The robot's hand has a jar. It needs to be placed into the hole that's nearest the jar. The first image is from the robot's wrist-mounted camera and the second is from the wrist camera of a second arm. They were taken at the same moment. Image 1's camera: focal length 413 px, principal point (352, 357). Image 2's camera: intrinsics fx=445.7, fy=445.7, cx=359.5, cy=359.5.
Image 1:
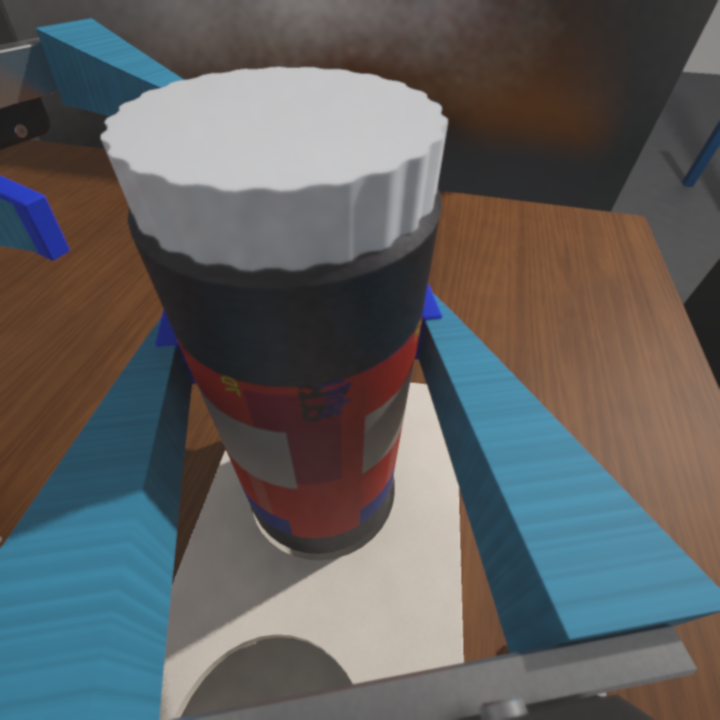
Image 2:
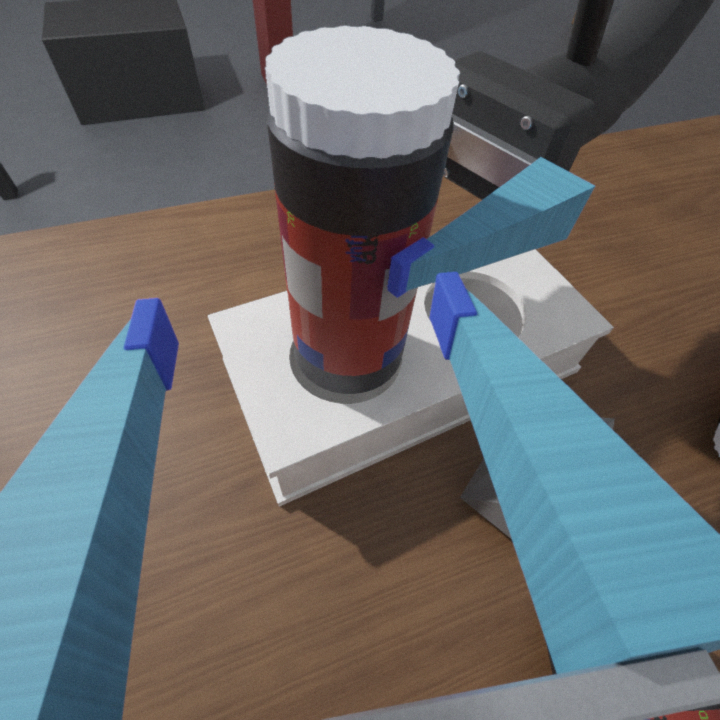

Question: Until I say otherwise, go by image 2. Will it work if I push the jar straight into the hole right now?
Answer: Not yet. Shift the jar 1.4 mm left. Then push it straight in.

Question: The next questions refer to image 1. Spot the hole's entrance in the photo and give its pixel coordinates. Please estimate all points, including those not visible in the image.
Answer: (322, 482)

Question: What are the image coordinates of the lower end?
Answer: (321, 481)

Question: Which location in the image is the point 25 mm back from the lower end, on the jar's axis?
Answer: (317, 451)

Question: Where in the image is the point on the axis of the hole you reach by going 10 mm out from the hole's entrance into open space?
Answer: (321, 472)

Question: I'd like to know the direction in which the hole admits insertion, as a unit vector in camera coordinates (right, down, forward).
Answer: [-0.01, 0.67, 0.74]

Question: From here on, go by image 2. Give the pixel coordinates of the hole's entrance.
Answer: (345, 354)

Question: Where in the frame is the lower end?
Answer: (348, 349)

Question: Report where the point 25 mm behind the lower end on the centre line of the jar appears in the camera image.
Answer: (350, 320)

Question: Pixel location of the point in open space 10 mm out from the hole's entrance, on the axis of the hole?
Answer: (346, 343)

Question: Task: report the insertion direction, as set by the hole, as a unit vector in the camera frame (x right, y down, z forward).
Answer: [-0.05, 0.57, 0.82]

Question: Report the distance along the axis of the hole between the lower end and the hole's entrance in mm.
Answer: 4.5 mm

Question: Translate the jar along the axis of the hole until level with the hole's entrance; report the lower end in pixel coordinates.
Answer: (348, 354)

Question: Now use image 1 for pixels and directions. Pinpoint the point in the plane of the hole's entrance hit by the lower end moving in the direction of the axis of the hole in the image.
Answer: (321, 485)
